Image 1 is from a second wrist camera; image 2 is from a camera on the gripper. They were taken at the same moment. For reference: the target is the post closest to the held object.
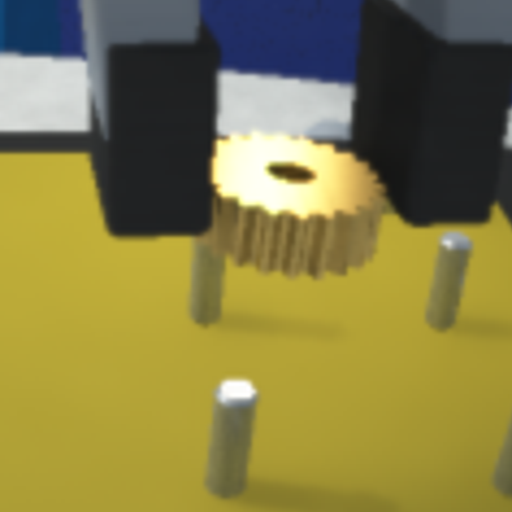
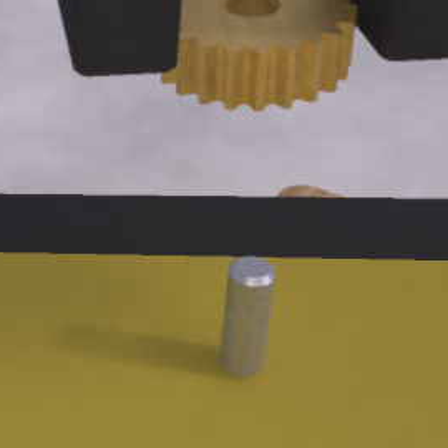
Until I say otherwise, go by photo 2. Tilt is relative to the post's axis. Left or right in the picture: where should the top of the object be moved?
Right

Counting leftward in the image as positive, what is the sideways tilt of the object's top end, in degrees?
3°

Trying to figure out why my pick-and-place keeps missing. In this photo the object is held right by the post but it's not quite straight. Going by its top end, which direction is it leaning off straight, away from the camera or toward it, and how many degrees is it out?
Toward the camera, 2°

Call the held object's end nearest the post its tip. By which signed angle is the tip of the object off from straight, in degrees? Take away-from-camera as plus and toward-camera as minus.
+2°

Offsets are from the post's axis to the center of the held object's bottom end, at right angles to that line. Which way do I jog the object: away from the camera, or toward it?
toward

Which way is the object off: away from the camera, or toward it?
away
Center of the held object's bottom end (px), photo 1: [281, 231]
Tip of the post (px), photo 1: [237, 389]
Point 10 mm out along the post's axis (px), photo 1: [245, 323]
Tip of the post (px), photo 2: [252, 266]
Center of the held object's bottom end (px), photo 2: [249, 60]
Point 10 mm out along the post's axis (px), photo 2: [261, 201]
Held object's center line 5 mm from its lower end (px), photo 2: [251, 21]
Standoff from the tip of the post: 26 mm
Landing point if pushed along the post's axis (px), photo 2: [230, 238]
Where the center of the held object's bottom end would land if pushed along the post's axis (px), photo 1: [257, 416]

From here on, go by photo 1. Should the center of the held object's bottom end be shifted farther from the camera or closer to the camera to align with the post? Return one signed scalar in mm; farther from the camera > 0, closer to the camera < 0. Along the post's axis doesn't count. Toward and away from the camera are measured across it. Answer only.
5

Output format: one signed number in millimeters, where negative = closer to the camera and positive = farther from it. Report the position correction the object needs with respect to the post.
5
